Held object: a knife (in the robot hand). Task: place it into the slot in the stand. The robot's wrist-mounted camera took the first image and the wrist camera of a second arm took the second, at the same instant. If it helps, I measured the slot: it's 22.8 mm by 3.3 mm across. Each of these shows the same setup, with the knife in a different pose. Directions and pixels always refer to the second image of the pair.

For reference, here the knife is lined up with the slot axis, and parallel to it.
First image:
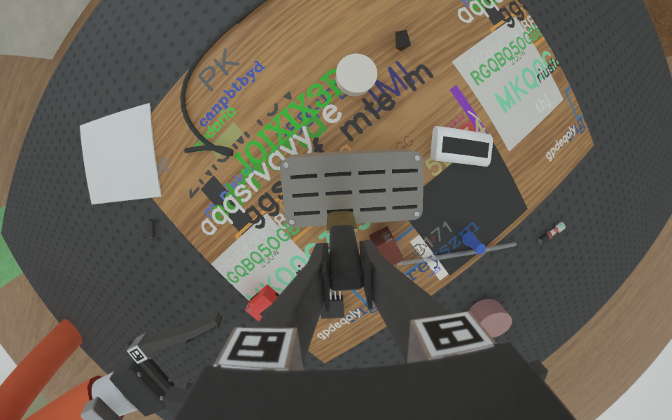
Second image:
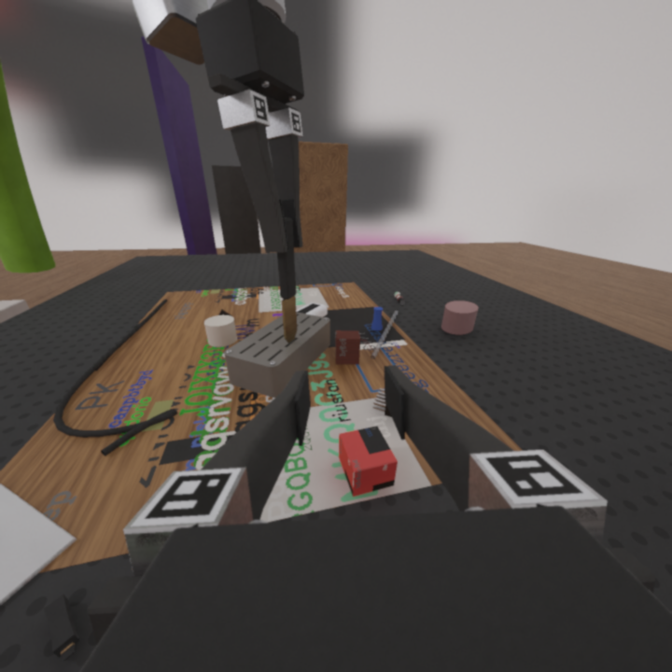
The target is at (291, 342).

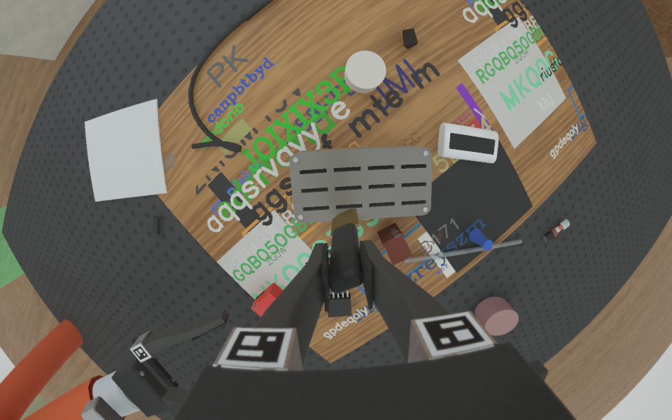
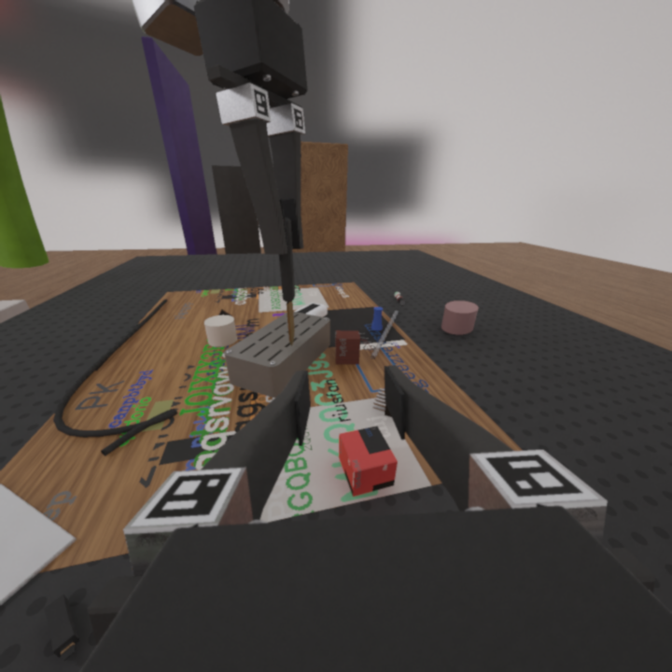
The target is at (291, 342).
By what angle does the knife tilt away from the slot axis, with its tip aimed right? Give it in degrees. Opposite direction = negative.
1

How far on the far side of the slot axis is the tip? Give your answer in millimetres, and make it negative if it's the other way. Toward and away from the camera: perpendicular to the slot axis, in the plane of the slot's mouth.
-5.9
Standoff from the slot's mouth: 2.2 mm

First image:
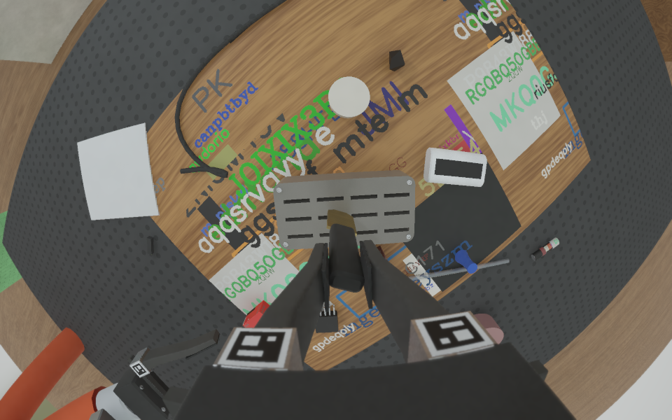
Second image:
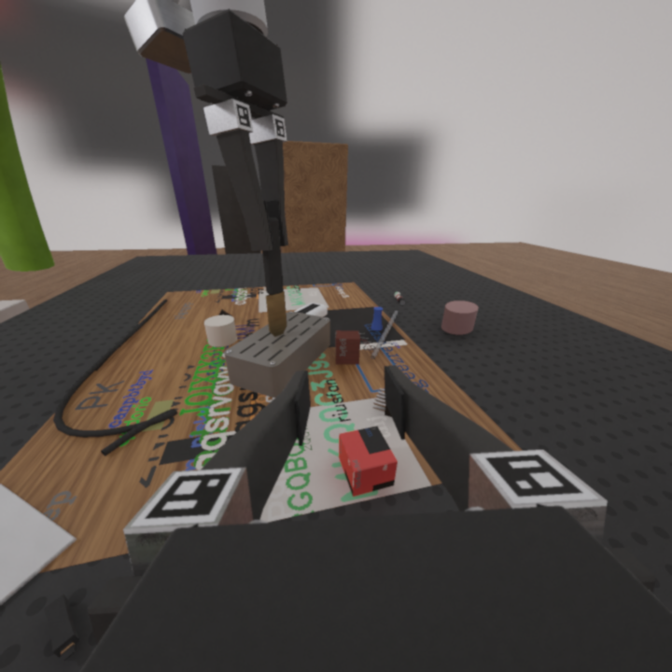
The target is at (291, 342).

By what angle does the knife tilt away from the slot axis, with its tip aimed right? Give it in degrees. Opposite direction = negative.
0

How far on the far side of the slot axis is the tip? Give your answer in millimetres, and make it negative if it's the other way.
18.0
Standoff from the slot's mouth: 0.1 mm

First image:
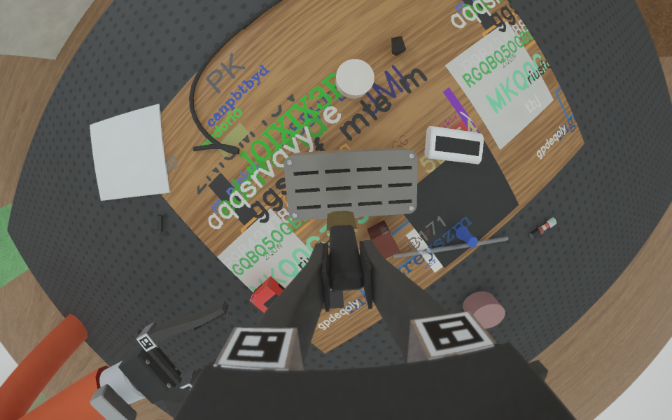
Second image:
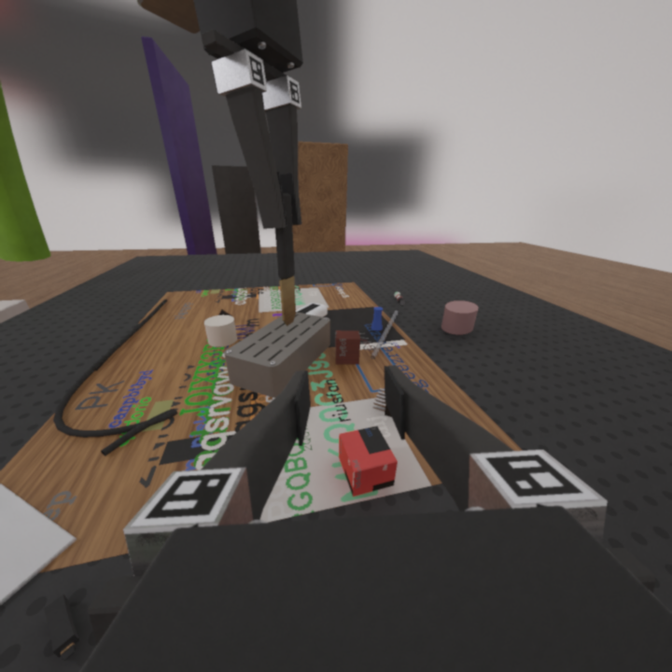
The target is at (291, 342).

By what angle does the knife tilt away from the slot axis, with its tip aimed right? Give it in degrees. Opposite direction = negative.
0

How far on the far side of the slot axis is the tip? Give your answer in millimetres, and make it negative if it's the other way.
0.1
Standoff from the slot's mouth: 20.6 mm

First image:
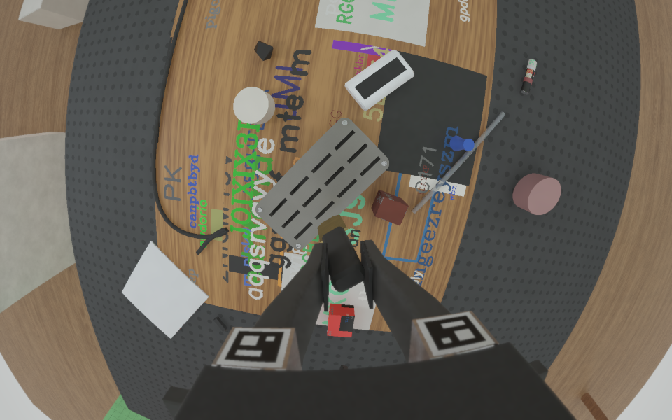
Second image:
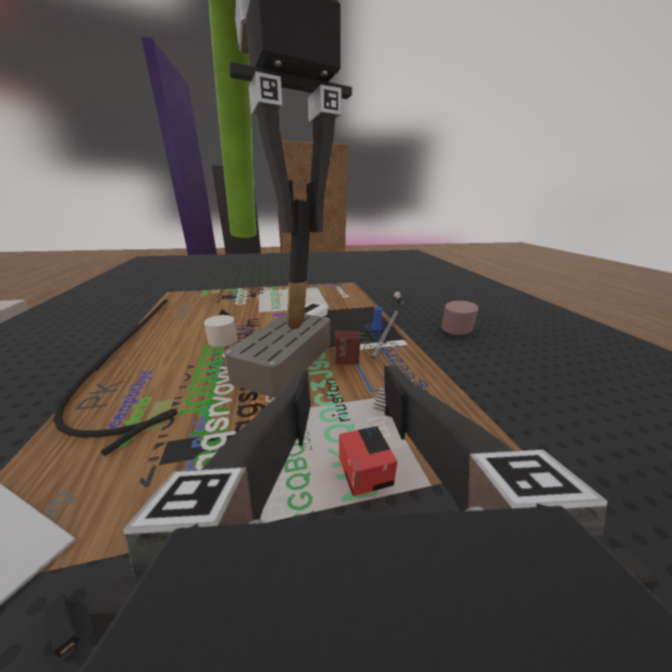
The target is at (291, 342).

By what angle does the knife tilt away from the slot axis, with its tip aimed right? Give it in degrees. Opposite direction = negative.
-6

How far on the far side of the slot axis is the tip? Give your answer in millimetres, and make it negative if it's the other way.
-2.9
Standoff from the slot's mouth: 16.2 mm
